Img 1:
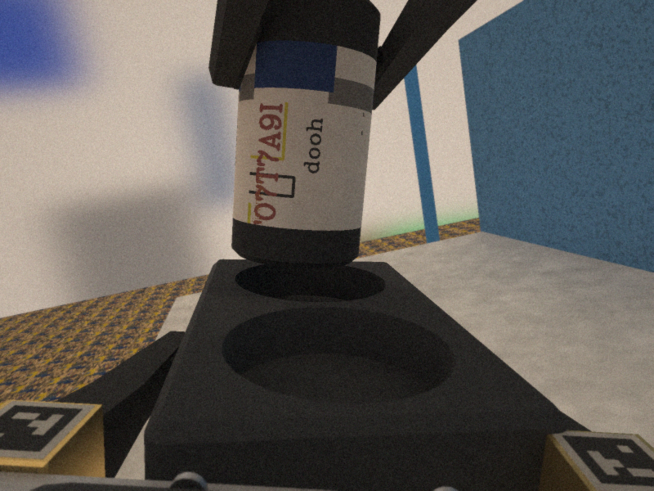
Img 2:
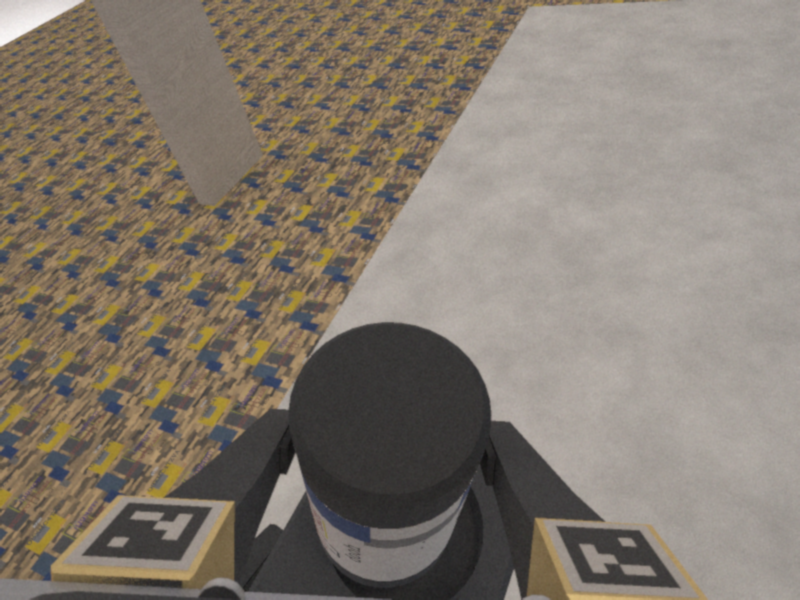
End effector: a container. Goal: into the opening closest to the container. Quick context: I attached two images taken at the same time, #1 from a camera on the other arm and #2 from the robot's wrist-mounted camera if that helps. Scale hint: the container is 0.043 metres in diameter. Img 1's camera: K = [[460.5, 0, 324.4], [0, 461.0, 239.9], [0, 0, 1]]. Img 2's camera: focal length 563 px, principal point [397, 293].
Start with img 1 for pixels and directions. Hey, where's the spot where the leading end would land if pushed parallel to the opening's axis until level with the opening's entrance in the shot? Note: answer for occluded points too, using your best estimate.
[294, 280]
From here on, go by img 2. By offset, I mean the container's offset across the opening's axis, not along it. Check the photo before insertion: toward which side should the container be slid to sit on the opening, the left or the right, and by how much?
The right, 7 mm
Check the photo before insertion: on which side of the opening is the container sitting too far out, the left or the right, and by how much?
The left, 7 mm
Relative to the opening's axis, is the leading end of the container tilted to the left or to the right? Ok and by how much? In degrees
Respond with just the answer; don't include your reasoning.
2 degrees left
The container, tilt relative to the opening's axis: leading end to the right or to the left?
Left
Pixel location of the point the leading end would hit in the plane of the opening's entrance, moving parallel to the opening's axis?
[384, 523]
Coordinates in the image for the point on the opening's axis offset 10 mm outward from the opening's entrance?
[404, 515]
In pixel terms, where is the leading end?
[384, 514]
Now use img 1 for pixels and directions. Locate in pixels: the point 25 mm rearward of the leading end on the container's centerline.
[300, 181]
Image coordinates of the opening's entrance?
[310, 278]
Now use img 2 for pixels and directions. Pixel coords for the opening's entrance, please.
[404, 524]
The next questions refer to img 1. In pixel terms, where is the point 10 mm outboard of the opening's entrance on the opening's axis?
[312, 250]
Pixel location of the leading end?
[295, 255]
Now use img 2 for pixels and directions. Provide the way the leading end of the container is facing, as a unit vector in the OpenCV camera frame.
[-0.03, 0.61, 0.79]
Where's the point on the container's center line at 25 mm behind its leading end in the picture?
[385, 488]
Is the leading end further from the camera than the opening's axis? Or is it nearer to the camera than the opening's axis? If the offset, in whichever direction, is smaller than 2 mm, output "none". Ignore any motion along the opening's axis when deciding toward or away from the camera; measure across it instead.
none
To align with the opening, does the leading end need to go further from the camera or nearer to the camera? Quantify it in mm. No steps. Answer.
0 mm
